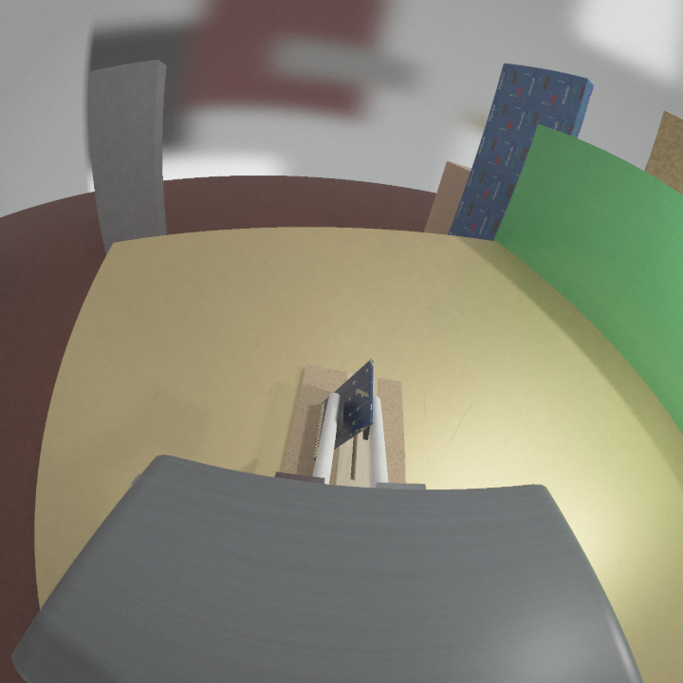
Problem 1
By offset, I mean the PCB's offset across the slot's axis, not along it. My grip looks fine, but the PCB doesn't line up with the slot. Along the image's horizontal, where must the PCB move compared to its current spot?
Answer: To the right of it.
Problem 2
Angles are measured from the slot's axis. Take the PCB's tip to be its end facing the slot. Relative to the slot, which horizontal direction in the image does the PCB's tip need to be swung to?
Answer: Right
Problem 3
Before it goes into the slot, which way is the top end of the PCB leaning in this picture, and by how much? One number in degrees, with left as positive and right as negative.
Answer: -23.3°
